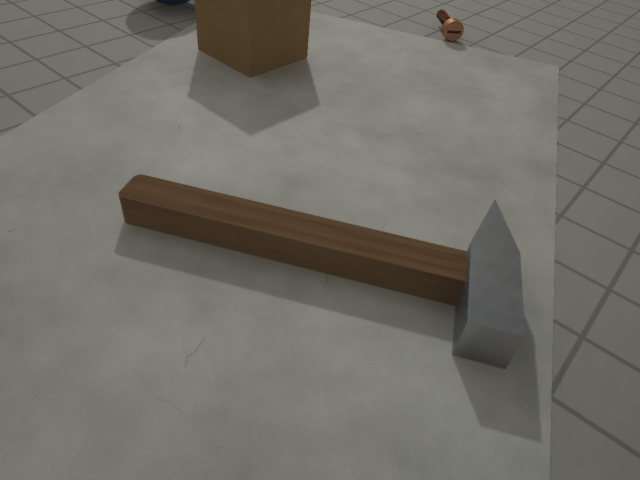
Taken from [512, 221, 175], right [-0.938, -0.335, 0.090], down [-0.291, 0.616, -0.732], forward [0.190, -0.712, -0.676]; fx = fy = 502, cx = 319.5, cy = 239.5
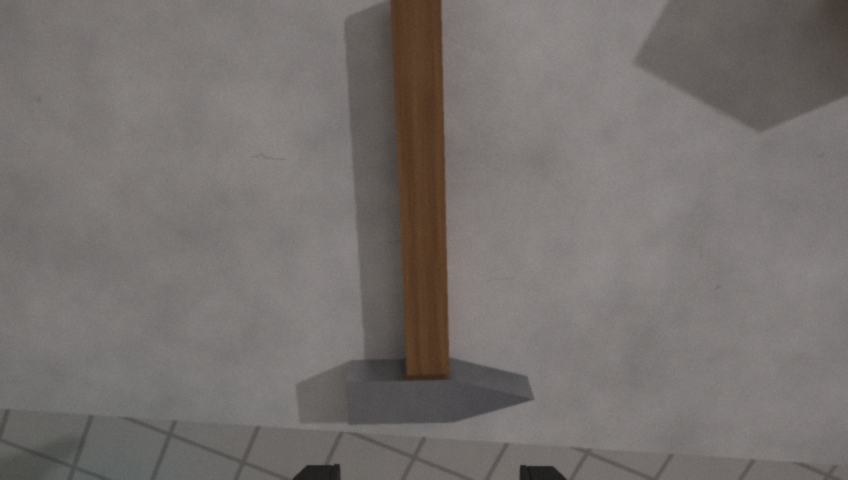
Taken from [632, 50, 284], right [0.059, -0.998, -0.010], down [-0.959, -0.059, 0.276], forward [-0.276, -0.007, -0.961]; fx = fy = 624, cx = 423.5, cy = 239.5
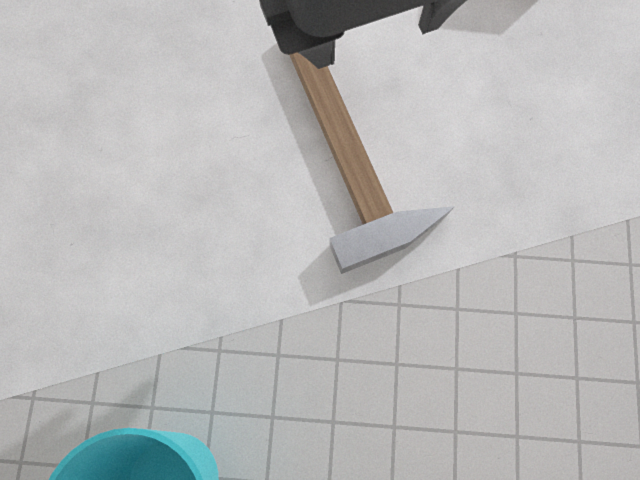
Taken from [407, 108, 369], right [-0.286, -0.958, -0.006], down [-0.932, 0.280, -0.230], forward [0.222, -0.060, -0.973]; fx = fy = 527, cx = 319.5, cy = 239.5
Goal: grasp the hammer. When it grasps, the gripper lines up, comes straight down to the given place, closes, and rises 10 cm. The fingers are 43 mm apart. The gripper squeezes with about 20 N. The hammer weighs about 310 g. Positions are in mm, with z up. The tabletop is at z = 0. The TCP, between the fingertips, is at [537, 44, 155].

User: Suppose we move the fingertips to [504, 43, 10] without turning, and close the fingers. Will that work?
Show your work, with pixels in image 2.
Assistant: Open fingertips: [382, 338] and [472, 338]
Their height above the table: 10 mm
Way in: clear.
The fingers overlap it by 7 mm from their tips.
Width at the pads: 19 mm
Once gripped, the pads press on it head-on.
Weight: about 310 g
Center of mass: [422, 369], 16 mm horizontally from the middle of where it's gripped
The pads can hold that.
Answer: Yes

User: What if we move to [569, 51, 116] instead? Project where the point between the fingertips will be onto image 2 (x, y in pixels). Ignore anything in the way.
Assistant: [411, 289]

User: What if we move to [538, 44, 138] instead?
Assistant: [430, 430]

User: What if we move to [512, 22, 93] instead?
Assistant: [487, 424]

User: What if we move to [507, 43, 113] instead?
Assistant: [426, 469]

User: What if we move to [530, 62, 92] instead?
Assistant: [375, 369]

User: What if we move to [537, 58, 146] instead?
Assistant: [372, 449]

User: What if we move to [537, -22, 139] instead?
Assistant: [678, 447]
